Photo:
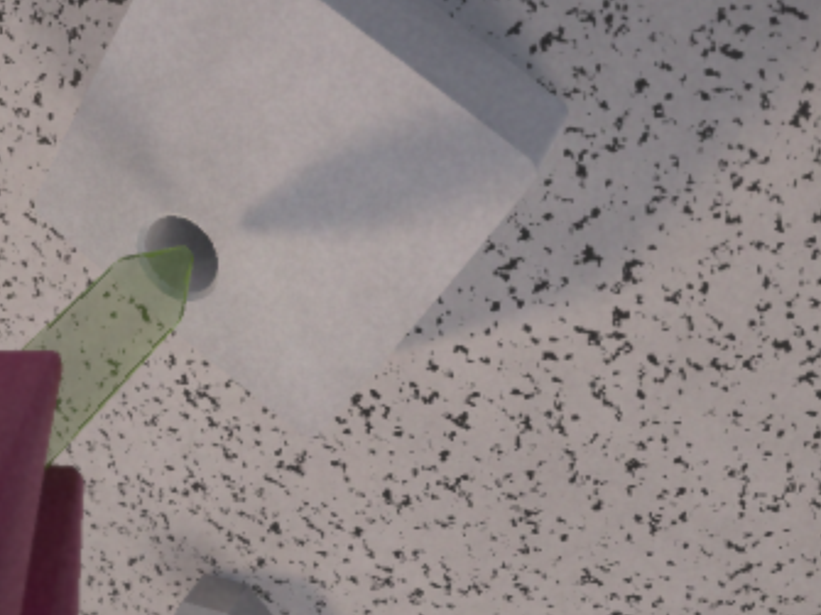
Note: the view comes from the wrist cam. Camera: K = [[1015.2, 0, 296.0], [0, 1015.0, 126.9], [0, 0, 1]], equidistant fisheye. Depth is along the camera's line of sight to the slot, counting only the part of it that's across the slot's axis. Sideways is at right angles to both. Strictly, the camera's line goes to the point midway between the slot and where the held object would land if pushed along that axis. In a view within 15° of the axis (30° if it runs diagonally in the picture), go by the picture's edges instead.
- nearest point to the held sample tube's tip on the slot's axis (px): (159, 271)

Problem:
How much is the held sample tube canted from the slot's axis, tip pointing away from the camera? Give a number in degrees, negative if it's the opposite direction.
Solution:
-4

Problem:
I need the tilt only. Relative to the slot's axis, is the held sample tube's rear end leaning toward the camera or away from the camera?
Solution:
away
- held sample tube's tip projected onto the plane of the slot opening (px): (202, 240)
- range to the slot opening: 20.4 cm
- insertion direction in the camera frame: [0.40, -0.30, 0.87]
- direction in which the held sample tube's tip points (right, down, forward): [0.40, -0.39, 0.83]

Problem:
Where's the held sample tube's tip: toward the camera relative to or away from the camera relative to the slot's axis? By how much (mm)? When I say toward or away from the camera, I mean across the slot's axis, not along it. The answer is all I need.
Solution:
toward, 8 mm

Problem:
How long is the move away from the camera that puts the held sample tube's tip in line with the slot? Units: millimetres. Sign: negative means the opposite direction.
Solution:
8
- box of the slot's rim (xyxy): [141, 218, 214, 295]
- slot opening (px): (177, 257)

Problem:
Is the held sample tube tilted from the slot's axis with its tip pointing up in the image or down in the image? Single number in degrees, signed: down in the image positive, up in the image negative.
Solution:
-4

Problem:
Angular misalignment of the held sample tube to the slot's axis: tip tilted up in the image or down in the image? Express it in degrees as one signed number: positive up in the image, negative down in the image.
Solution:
4
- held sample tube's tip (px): (184, 255)
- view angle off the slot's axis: 40 degrees
